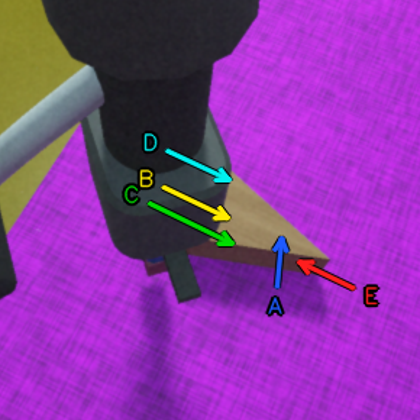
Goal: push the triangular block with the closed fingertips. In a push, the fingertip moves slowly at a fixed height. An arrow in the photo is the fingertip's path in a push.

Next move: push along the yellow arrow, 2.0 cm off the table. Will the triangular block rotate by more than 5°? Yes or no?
No
